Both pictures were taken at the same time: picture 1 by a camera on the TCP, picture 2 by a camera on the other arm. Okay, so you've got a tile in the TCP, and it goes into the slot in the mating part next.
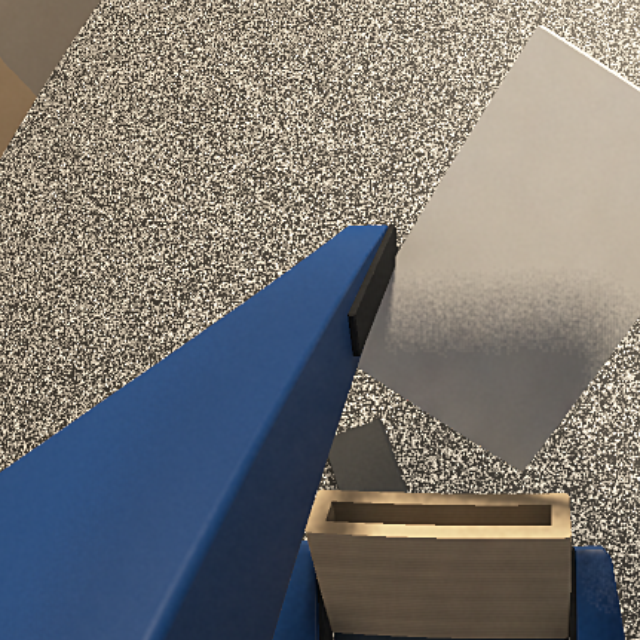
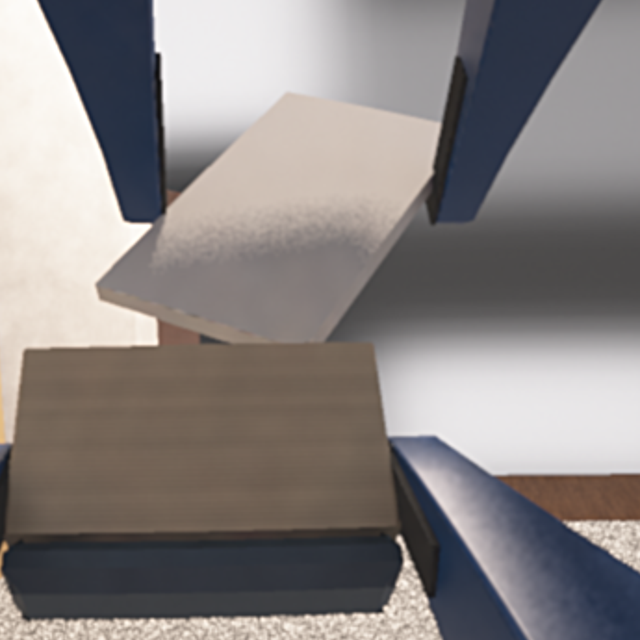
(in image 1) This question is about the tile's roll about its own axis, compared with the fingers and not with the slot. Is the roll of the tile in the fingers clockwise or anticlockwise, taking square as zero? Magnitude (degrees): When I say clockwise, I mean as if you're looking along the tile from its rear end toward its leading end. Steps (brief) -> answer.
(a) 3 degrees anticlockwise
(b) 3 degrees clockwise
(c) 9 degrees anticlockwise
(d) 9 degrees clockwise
Across its leading end, its midline runs from (341,351) to (523,468)
Square in the fingers, that would run from (336,358) to (524,459)
So it's rolled about 9° clockwise
Final answer: d
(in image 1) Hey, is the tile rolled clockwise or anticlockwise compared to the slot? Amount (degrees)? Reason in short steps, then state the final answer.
Across its leading end, its midline runs from (341,351) to (523,468)
Matched to the slot, that would run from (336,359) to (524,458)
So it's rolled about 10° clockwise
Final answer: Clockwise, 10 degrees
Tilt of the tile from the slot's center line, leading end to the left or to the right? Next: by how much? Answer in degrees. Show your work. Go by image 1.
Leading end at (432,411)
50 mm back along its center line: (631,111)
If it were straight, that would be at (407,52)
The difference has a component of 222.3 px to the right
At about 8.25 px/mm, that's 222.3 / 8.25 = 26.9 mm
Its rear end leans asin(26.9 / 50) = 33° that way, so its leading end points to the left
Final answer: Left, 33 degrees
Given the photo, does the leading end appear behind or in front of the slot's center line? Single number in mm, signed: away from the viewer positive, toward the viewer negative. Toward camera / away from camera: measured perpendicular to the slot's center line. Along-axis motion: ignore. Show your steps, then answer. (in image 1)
Image 1: leading end at (432,411), slot at (438,514)
Image 2: leading end at (193,324), slot at (198,372)
Let g be the gap along the axis, d the offset away from image 1's camera, and s the offset to the right in image 1
s ≈ 0.7 mm
In image 1 it looks 14.7 mm out along the axis: 0.75 g + 0.66 d = 14.7
In image 2 it looks 6.0 mm out along the axis: 0.8 g - 0.6 d - 0.1 s = 6.0
Solving: g = 13.1 mm, d = 7.4 mm
Final answer: 7.4
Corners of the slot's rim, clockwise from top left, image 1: (331,501), (551,504), (552,525), (325,521)
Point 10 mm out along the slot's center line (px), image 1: (432,460)
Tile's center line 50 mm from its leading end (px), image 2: (366,124)
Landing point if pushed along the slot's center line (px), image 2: (194,411)
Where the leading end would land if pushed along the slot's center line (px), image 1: (439,482)
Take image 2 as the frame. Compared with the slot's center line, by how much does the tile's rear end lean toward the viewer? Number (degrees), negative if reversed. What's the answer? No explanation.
-3
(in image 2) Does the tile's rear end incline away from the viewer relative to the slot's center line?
Yes
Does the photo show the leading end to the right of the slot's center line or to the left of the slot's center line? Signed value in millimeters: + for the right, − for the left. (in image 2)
-0.5
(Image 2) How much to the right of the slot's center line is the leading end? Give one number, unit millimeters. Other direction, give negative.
-0.5
